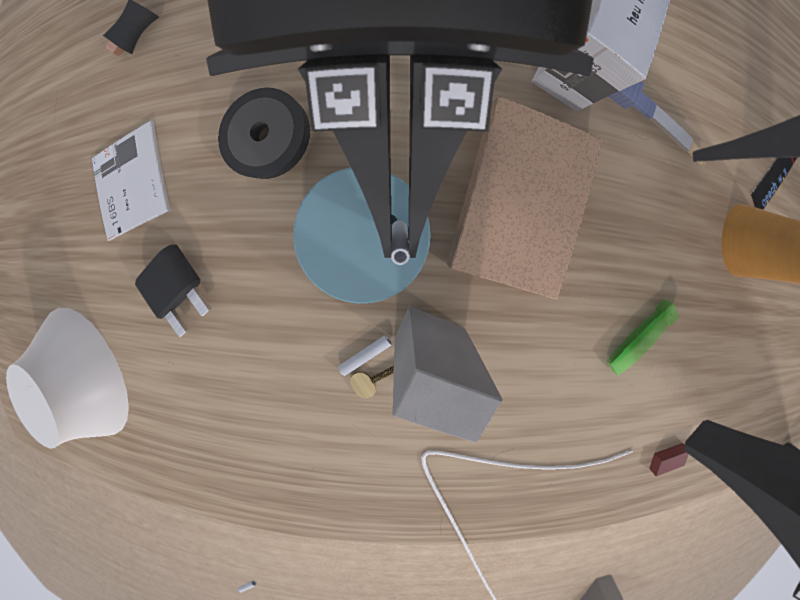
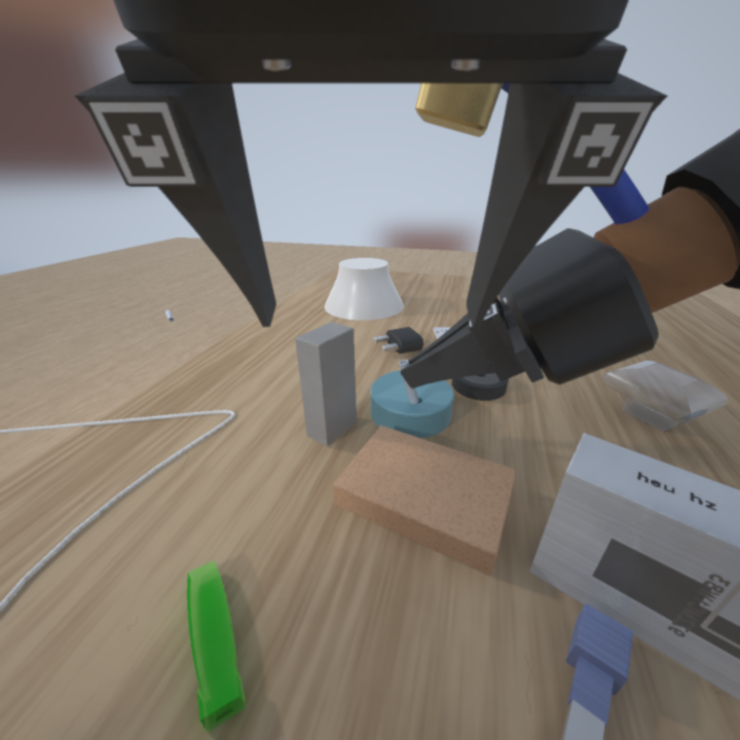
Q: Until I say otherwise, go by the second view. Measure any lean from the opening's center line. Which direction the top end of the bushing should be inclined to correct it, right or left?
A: It should be inclined to the right.

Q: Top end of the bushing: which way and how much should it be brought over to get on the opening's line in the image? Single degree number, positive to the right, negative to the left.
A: 16°

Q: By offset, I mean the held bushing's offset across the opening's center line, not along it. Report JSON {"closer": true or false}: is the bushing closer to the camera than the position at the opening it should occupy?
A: {"closer": true}

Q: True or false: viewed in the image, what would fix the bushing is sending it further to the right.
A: True
